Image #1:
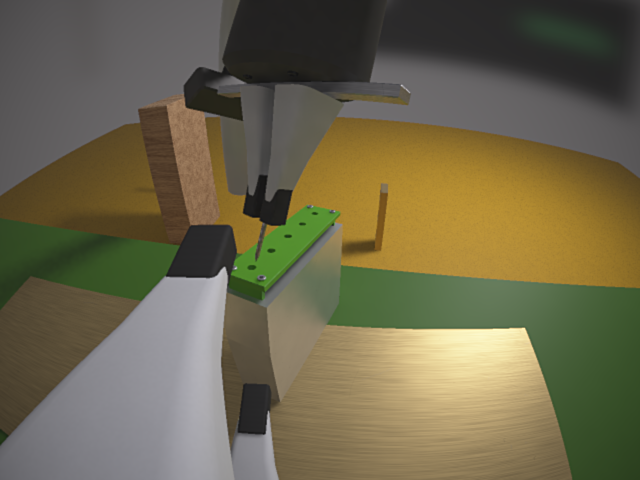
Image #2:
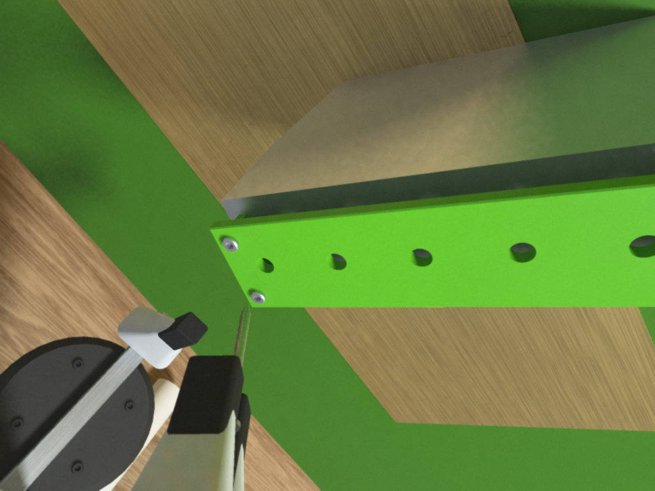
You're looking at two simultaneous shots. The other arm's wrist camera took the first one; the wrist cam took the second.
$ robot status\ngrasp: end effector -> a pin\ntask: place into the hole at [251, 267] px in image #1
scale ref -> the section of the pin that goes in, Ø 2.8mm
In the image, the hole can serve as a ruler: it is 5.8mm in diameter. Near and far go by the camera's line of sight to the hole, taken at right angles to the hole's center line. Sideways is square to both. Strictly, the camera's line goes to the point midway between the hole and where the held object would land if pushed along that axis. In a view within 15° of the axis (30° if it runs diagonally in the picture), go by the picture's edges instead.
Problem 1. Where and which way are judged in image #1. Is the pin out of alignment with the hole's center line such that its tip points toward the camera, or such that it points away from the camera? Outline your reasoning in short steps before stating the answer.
If it were straight, the pin would be seen about 58° from end-on
It's seen about 68° from end-on
Its rear end leans 68 - 58 = 10° away from the camera, so its tip points toward the camera
So: toward
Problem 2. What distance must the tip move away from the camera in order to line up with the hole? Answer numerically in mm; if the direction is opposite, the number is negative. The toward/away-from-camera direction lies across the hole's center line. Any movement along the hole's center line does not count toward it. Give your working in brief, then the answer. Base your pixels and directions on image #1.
Image #1: tip at [255, 262], hole at [251, 267]
Image #2: tip at [247, 303], hole at [264, 265]
Let g be the gap along the axis, d the offset away from image #1's camera, and s the offset to the right in image #1
s ≈ 2.6 mm
In image #1 it looks 2.9 mm out along the axis: 0.84 g + 0.55 d = 2.9
In image #2 it looks 11.8 mm out along the axis: 0.75 g - 0.65 d + 0.08 s = 11.8
Solving: g = 8.6 mm, d = -7.9 mm
So: 7.9
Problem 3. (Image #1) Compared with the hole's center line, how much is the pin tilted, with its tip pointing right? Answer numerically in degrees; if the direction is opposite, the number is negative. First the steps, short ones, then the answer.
Tip at [255, 262]
20 mm back along its center line: [263, 229]
If it were straight, that would be at [253, 230]
The difference has a component of 9.9 px right
At about 1.82 px/mm, that's 9.9 / 1.82 = 5.4 mm
Its rear end leans asin(5.4 / 20) = 16° that way, so its tip points left
So: -16
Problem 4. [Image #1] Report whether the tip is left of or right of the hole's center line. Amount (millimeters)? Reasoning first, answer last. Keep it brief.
Tip at [255, 262], hole at [251, 267]
Gap along the axis ≈ 8.7 mm
Pushed straight in, it lands at [256, 274]
Its miss has a component of 4.4 px right
Scale that way ≈ 1.67 px/mm
Offset = 4.4 / 1.67 = 2.6 mm
So: right, 2.6 mm
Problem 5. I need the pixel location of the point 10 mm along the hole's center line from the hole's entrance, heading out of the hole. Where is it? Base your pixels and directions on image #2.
[250, 288]
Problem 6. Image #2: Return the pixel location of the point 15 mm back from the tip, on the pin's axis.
[240, 345]
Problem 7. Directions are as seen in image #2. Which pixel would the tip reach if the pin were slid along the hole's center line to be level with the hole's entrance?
[260, 283]
